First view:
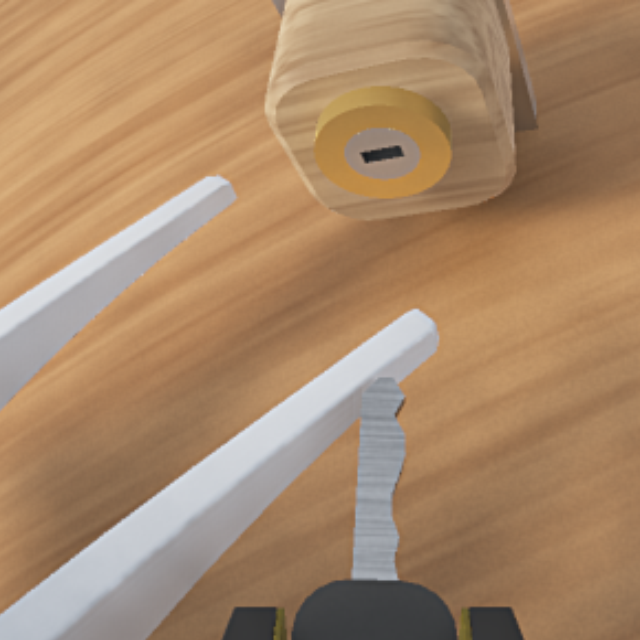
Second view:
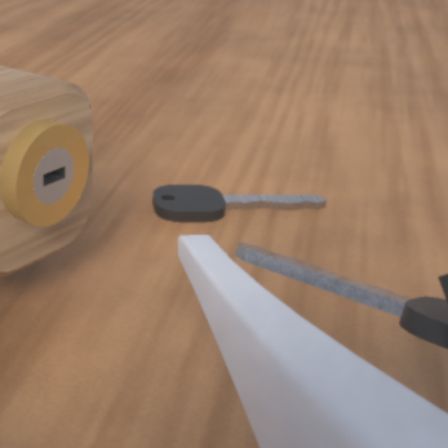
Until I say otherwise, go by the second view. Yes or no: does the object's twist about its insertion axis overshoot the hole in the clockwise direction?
Yes
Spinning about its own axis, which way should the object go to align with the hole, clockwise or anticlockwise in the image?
It should go anticlockwise.
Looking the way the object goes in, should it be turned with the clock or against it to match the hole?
Against it
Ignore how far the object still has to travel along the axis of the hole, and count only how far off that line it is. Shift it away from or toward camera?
Toward
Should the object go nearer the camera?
Yes
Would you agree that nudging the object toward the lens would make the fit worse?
No
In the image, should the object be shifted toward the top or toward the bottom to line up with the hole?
Toward the top
